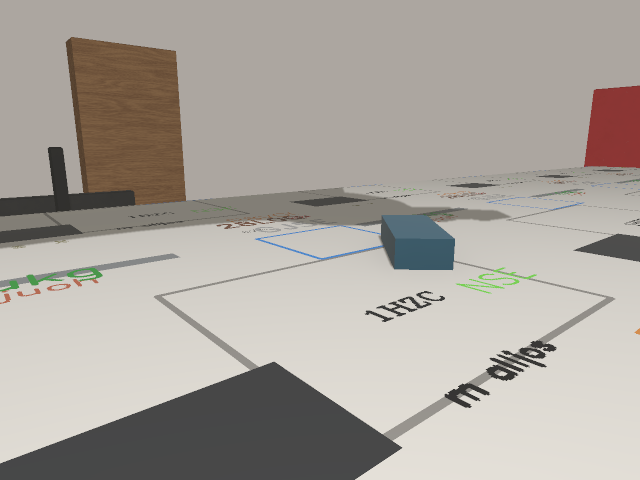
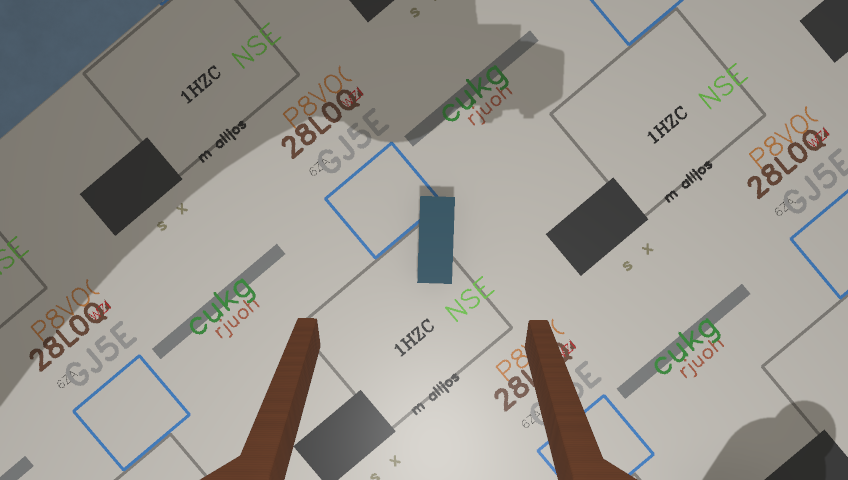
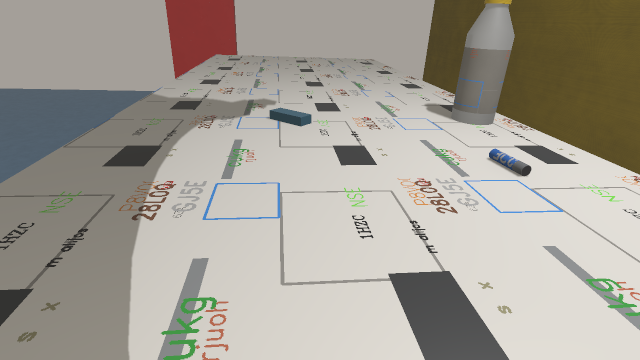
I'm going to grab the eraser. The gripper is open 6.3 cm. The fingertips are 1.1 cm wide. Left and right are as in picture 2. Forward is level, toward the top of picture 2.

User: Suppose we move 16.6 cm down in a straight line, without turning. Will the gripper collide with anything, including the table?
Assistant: Yes
